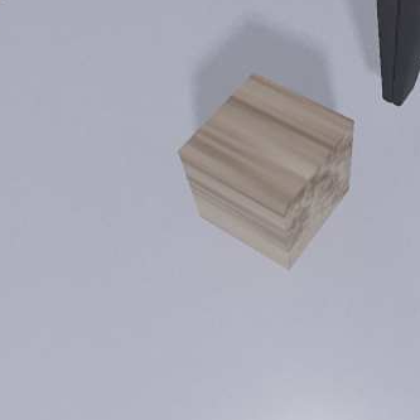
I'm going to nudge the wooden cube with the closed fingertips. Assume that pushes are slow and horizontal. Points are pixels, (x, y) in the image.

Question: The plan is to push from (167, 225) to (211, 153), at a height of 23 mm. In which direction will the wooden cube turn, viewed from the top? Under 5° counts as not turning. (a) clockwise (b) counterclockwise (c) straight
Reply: a
